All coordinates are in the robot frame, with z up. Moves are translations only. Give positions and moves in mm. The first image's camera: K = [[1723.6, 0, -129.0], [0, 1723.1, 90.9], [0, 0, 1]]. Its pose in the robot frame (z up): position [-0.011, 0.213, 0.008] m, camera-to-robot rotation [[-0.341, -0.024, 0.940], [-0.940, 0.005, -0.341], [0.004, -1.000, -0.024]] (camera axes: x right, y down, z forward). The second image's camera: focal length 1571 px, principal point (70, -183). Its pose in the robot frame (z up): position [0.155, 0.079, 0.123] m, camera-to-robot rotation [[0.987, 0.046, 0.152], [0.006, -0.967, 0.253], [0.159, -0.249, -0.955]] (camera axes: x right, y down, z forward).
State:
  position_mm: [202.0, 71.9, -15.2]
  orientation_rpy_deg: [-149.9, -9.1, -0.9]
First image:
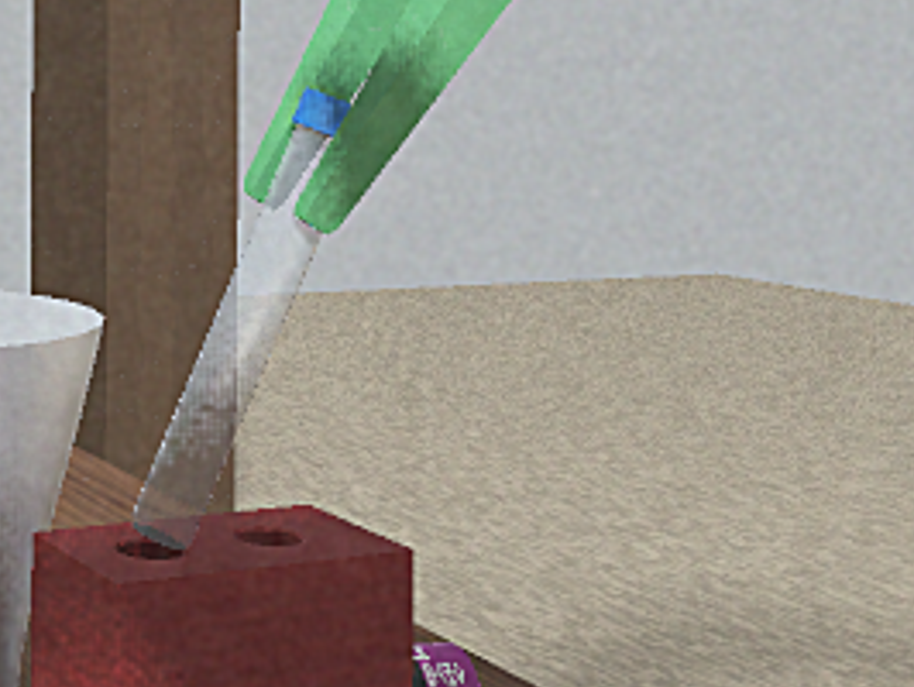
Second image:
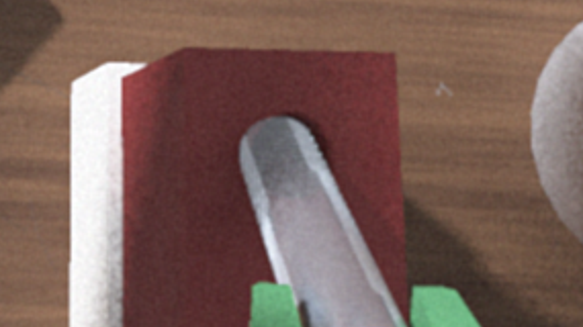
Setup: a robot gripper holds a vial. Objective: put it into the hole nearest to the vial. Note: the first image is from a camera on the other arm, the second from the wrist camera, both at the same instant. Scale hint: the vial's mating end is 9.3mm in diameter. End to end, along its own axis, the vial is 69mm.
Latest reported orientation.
[-149.9, -9.1, -0.9]
